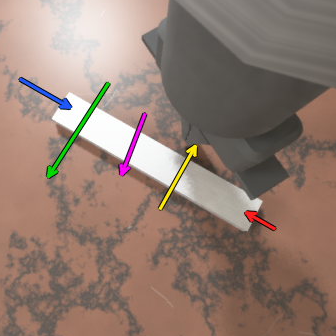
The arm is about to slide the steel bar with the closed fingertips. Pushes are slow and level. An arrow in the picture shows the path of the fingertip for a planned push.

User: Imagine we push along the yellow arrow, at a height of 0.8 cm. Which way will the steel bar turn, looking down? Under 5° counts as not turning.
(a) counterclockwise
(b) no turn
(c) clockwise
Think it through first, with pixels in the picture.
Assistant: The push goes from [160, 208] to [195, 146].
In the picture, it goes mostly up.
The center of mass is at [153, 160].
The push's line passes right of the center of mass.
Pushing up, right of the center of mass, turns it counterclockwise.
Answer: a
